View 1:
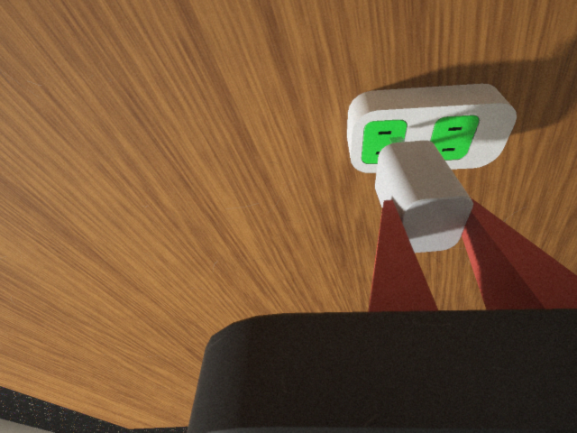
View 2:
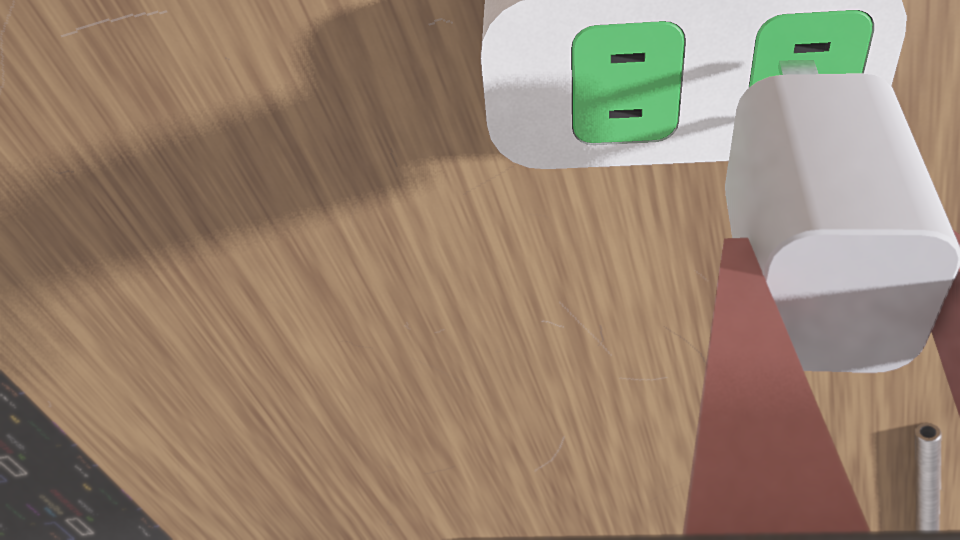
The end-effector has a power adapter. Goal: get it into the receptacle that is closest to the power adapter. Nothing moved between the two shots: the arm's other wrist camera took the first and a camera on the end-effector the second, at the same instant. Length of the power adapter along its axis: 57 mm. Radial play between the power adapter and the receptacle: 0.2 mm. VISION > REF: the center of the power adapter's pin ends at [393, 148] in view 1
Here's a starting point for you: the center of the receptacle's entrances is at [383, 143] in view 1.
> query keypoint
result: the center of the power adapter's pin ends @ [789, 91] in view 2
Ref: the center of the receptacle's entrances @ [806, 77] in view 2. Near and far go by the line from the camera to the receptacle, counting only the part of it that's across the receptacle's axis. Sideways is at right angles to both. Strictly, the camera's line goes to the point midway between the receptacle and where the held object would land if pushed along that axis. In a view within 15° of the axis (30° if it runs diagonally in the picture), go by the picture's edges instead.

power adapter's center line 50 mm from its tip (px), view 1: [426, 215]
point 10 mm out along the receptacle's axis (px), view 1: [386, 154]
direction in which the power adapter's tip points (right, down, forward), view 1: [-0.04, -0.68, 0.73]
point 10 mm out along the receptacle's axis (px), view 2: [819, 103]
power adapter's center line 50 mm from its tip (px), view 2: [839, 274]
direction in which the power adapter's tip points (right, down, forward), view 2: [0.10, -0.70, 0.70]
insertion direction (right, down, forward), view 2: [0.03, -0.67, 0.74]
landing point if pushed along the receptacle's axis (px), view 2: [783, 77]
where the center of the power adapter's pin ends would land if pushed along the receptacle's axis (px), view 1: [391, 142]
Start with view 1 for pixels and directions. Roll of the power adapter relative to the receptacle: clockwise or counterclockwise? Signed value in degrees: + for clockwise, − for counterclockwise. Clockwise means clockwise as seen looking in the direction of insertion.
0
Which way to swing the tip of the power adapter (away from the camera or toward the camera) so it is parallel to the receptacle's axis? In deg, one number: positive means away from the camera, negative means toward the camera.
-1
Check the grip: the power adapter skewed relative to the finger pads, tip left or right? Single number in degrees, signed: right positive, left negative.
-4
